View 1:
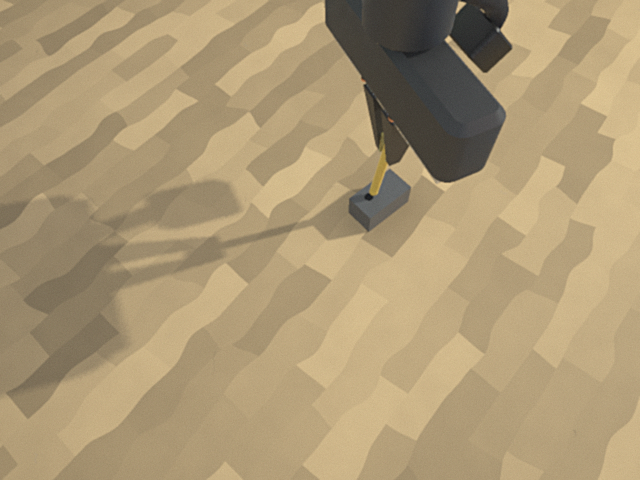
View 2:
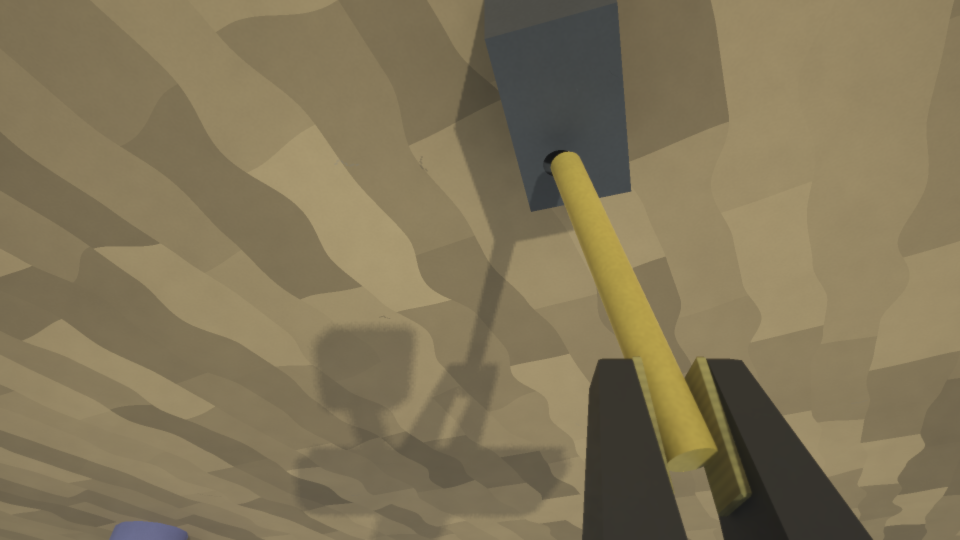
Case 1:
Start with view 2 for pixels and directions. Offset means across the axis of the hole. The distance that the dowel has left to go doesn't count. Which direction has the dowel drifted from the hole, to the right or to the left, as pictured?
It has drifted to the right.

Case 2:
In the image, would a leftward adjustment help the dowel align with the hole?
Yes

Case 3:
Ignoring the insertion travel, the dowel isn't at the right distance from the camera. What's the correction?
Move it farther from the camera.

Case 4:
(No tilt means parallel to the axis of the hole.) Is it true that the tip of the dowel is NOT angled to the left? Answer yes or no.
no

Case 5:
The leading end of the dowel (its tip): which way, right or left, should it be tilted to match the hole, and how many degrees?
Right, 8°
